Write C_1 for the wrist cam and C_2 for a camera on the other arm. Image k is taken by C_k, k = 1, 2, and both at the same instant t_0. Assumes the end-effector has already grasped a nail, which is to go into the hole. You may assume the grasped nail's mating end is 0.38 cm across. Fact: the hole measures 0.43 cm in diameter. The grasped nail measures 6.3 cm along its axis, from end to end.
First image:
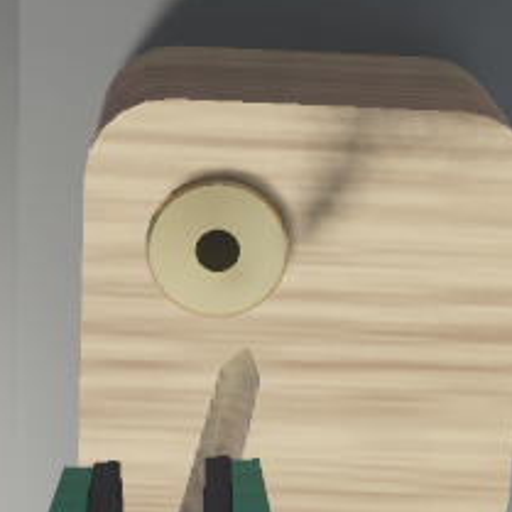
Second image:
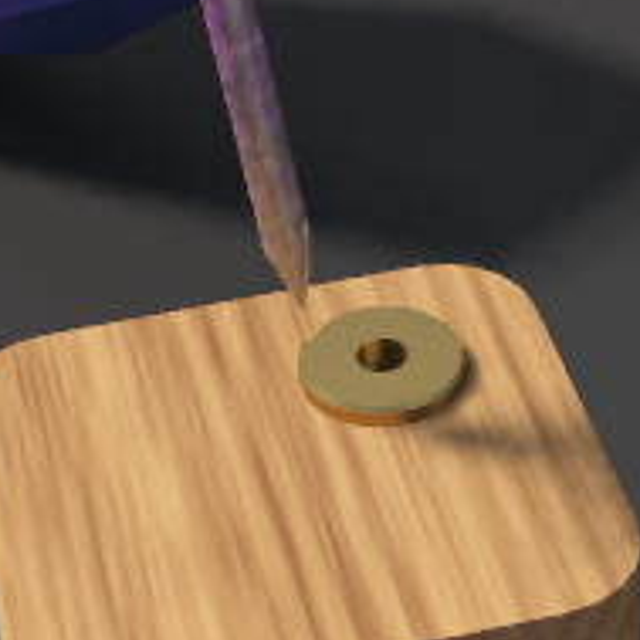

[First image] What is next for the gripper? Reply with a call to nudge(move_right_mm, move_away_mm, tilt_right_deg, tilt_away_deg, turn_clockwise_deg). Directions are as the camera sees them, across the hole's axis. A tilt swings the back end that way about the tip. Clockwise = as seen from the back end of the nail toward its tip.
nudge(-2.4, -6.9, 8, -6, 0)
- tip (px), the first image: x=246, y=350
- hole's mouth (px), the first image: x=217, y=250
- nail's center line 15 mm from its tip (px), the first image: x=225, y=431
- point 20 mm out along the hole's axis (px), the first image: x=218, y=321
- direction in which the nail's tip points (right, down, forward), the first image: [0.10, -0.40, 0.91]
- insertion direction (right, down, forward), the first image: [-0.04, -0.30, 0.95]
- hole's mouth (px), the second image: x=382, y=355
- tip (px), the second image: x=303, y=305
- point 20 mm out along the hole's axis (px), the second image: x=370, y=153
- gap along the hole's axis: 8.9 mm
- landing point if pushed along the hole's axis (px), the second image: x=310, y=392
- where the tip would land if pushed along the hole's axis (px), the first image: x=245, y=317
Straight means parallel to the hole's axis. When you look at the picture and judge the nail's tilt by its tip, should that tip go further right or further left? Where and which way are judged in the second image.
The tip should go further left.
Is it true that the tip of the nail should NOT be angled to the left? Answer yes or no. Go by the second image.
no
